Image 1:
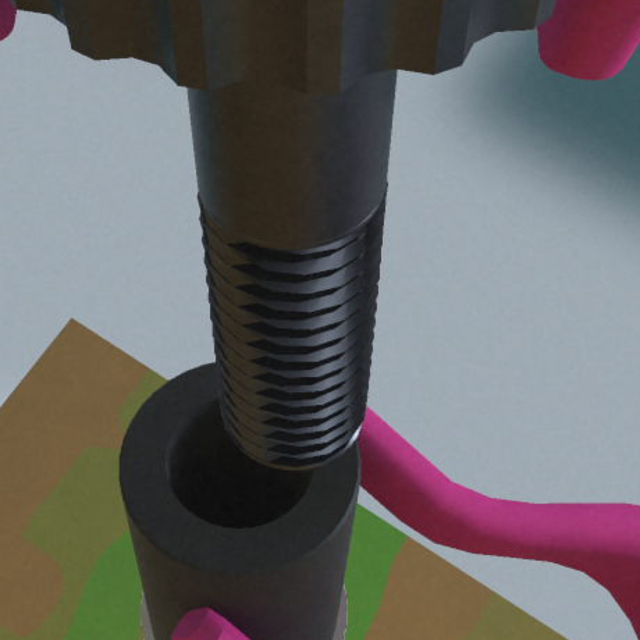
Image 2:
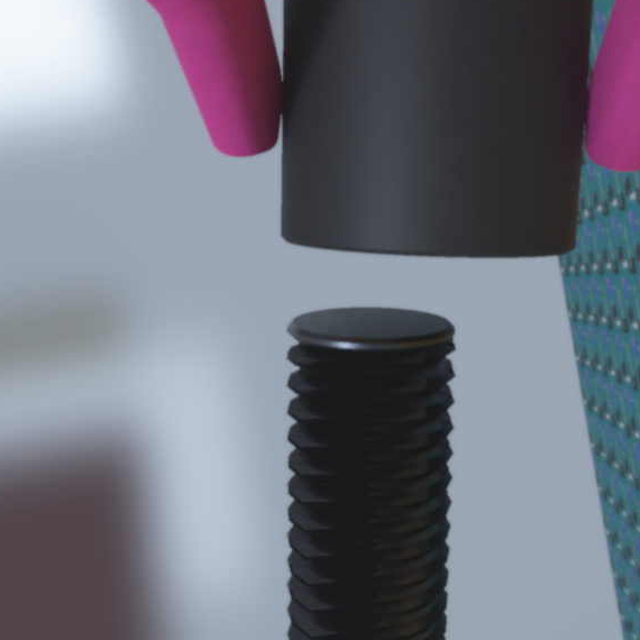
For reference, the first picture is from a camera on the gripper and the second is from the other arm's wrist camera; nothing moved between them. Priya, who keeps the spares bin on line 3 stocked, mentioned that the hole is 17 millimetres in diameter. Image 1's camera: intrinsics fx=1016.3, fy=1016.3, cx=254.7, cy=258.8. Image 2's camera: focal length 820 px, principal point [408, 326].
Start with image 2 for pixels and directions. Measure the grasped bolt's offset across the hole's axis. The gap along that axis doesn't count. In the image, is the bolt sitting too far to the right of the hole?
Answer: No

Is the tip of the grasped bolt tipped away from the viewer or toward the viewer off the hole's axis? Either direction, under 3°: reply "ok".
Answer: ok

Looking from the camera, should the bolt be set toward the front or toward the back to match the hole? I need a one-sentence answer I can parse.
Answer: It should be set toward the back.

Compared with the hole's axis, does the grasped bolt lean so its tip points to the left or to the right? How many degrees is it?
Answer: 1° left

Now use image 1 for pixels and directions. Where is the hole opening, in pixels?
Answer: [239, 458]

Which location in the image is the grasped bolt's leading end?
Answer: [293, 411]

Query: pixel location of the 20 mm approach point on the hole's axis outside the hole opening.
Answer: [237, 360]

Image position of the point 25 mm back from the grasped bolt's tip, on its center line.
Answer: [292, 267]

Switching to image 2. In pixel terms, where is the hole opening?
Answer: [427, 244]

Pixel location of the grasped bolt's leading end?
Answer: [371, 321]

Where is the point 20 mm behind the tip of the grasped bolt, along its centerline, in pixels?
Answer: [369, 523]

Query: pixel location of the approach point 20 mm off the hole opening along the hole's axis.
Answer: [419, 445]

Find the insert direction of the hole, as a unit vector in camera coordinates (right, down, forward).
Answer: [0.04, -0.98, -0.17]

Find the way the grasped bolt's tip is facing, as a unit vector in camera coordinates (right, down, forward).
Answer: [0.02, -0.98, -0.20]

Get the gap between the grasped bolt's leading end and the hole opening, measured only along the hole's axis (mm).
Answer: 7

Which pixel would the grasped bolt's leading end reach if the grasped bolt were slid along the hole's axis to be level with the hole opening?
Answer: [374, 245]

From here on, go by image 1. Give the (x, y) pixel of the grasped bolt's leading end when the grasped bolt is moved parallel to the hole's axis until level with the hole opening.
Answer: [291, 442]

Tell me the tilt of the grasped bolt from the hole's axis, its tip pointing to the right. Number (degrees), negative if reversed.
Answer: 2
